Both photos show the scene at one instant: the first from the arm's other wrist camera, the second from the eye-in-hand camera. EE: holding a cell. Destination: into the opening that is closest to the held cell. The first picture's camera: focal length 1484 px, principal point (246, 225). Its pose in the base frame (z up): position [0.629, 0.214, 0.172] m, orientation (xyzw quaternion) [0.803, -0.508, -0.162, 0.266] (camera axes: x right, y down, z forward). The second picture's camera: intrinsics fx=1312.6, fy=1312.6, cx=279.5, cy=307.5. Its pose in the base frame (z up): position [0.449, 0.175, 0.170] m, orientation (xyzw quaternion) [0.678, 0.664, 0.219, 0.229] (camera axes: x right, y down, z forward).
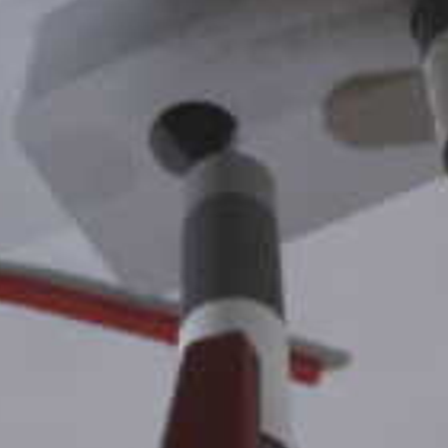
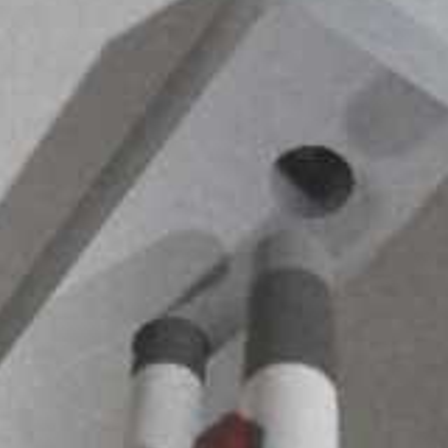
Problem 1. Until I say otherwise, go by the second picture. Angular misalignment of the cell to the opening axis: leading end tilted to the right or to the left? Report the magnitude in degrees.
1° right
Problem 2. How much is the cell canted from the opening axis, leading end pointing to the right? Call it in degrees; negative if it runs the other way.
+1
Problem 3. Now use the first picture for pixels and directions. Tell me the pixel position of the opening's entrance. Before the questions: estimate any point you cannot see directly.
(196, 140)
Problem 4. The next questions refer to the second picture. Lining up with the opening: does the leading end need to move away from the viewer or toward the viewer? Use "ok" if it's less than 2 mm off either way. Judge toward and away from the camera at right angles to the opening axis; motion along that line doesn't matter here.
toward
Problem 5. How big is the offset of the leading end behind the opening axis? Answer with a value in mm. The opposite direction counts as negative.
+4
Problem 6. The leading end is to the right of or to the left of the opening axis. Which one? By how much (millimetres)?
3 mm left
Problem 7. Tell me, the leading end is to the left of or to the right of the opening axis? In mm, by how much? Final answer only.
3 mm left
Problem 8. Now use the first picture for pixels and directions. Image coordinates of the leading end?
(229, 189)
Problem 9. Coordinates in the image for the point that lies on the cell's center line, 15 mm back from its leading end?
(231, 271)
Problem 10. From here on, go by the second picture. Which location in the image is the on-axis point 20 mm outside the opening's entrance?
(312, 270)
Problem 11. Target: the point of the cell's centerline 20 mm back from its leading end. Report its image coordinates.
(289, 365)
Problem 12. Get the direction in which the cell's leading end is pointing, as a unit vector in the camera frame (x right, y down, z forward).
[0.02, -0.61, 0.79]
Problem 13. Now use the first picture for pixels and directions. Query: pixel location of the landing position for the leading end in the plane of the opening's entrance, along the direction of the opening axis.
(229, 125)
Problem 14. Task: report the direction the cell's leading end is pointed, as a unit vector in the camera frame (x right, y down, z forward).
[-0.02, -0.59, 0.81]
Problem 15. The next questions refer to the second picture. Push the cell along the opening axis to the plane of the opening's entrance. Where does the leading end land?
(291, 206)
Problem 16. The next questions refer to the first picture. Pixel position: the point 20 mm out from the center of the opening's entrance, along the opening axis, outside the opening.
(193, 241)
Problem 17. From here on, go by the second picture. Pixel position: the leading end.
(291, 262)
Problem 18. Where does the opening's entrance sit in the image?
(310, 182)
